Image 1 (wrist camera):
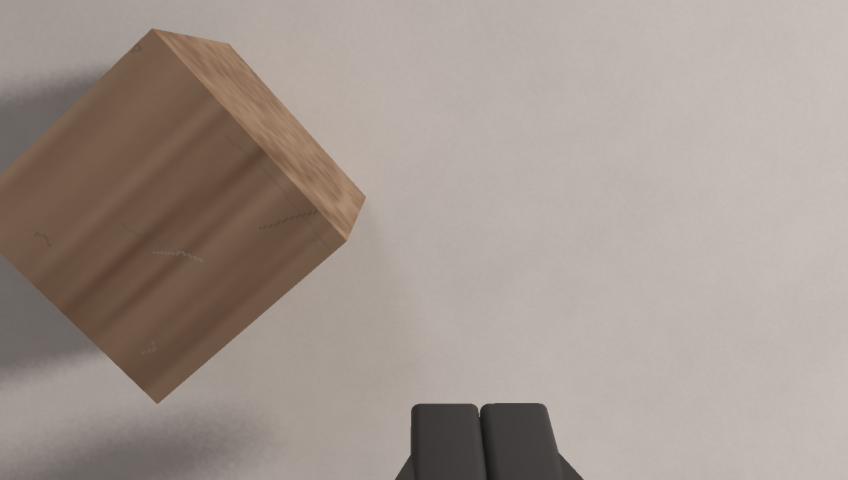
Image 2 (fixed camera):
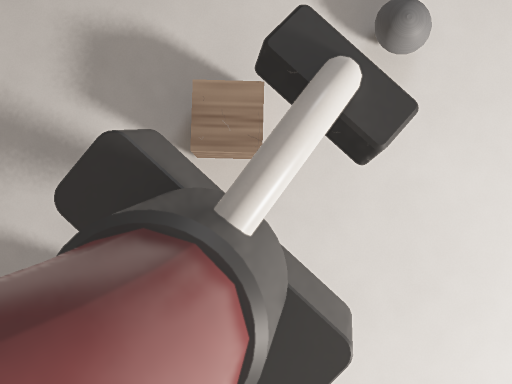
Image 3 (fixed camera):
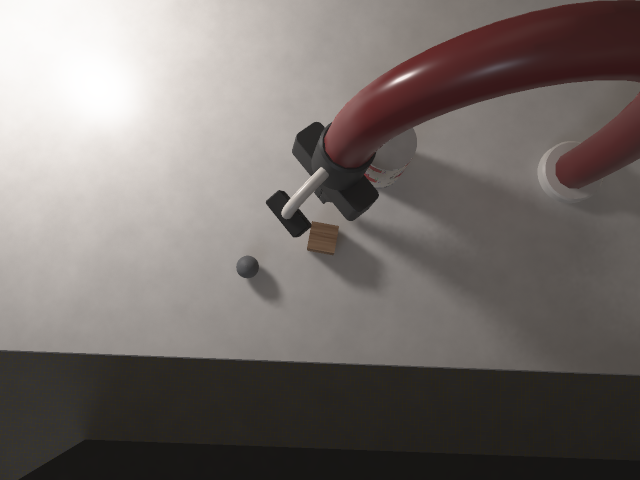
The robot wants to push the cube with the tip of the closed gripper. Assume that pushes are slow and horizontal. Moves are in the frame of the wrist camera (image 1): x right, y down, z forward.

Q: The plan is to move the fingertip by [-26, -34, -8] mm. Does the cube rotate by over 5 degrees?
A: Yes.
